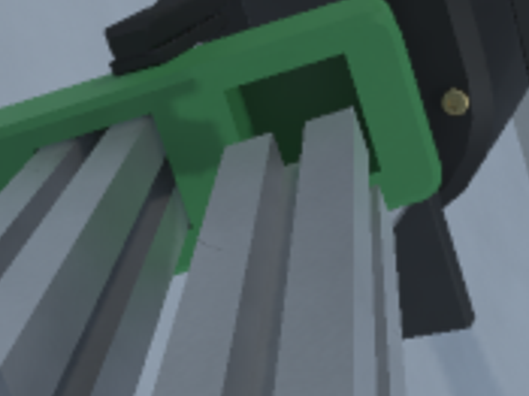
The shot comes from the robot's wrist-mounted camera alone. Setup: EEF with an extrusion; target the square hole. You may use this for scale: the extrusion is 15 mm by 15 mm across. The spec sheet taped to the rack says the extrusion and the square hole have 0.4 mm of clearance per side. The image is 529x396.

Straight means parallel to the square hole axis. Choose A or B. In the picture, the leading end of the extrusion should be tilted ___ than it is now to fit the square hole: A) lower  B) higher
A
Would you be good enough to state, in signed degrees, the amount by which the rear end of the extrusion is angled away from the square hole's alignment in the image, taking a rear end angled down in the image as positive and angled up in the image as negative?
+5°
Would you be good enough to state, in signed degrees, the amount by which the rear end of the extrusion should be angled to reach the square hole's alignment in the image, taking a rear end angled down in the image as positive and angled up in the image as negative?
-5°
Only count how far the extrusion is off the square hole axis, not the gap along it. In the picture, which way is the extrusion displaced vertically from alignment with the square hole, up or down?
Down
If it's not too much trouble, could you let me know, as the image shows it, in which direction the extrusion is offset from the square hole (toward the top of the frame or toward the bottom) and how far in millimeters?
Toward the bottom of the frame, 2.8 mm
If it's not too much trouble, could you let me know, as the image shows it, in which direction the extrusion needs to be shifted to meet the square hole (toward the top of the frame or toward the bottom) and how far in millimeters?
Toward the top of the frame, 2.8 mm
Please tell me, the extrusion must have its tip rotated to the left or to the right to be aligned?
To the left.
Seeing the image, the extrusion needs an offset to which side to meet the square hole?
The left
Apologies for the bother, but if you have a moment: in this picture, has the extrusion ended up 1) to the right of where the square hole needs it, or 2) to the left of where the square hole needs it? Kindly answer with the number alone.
1
